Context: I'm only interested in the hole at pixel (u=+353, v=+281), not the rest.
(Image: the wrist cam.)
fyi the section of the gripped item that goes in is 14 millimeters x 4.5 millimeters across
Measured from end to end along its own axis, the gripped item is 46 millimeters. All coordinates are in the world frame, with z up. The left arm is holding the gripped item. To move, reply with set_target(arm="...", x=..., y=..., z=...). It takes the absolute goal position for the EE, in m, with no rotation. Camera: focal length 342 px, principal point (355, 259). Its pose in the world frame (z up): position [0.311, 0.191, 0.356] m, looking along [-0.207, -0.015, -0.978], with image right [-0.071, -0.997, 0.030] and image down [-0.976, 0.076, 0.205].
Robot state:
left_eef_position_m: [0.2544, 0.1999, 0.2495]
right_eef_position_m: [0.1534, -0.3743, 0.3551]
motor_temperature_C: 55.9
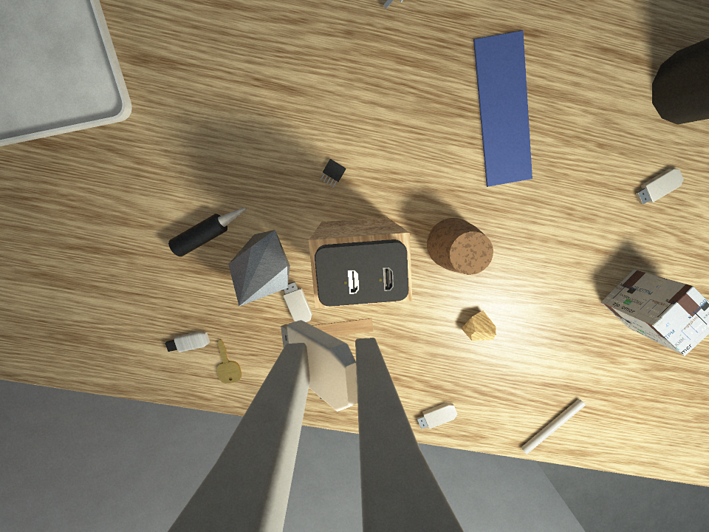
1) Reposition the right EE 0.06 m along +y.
set_target(arm="right", x=0.1534, y=-0.3143, z=0.3551)
